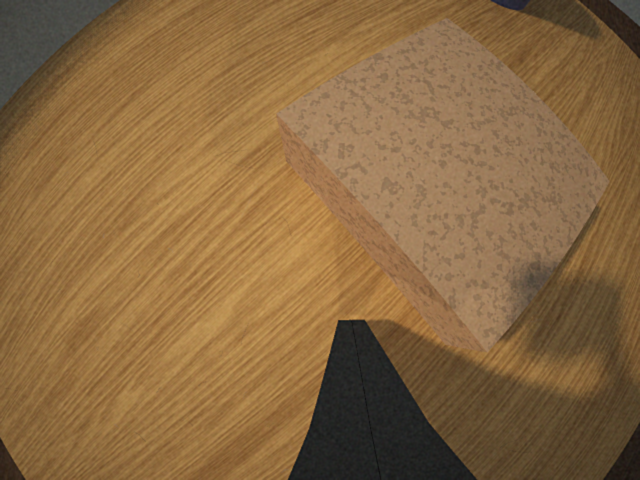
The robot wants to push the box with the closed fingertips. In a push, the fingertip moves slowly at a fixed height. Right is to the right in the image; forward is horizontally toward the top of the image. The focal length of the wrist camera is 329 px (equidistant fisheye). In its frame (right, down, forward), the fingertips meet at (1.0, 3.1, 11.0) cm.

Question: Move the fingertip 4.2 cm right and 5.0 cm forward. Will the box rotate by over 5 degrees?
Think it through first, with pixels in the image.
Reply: The push goes from (350, 331) to (453, 194).
In the image, it goes mostly up.
The center of mass is at (457, 165). Projected to the push's height, it's at (450, 173).
The push's line passes right of the center of mass.
Pushing up, right of the center of mass, turns it counterclockwise.
Answer: Yes

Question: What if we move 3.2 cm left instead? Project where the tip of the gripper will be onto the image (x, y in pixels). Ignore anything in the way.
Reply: (258, 330)

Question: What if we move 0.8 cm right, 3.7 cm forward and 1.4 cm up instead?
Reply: (377, 216)

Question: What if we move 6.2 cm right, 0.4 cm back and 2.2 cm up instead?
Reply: (542, 331)

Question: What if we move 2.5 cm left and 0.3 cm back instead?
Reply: (276, 338)
